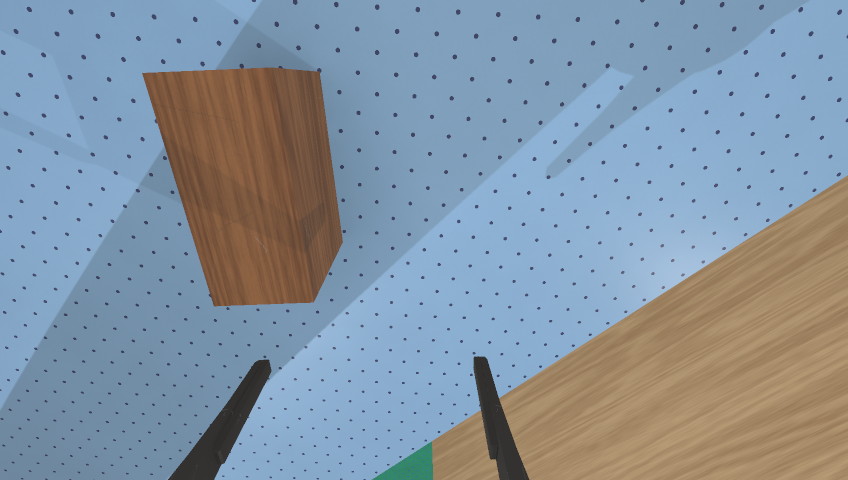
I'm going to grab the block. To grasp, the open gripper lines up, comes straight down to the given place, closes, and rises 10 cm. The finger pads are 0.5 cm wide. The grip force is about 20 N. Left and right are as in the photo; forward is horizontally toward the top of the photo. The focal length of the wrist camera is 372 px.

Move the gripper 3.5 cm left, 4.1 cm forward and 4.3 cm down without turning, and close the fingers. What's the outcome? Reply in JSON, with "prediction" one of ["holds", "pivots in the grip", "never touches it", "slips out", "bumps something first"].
{"prediction": "holds"}

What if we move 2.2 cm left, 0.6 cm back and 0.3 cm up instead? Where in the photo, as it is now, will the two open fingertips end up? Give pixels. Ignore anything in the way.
(198, 388) and (400, 385)

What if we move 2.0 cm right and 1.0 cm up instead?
(333, 389) and (552, 385)

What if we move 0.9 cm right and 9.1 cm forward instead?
(241, 4) and (541, 0)

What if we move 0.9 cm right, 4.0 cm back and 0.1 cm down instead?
(318, 456) and (494, 453)

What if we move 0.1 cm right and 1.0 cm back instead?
(280, 391) and (475, 387)

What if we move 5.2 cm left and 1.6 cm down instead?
(131, 332) and (310, 329)

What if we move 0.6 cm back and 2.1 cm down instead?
(295, 335) and (464, 332)

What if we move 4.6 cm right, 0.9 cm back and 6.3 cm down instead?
(424, 283) and (554, 281)
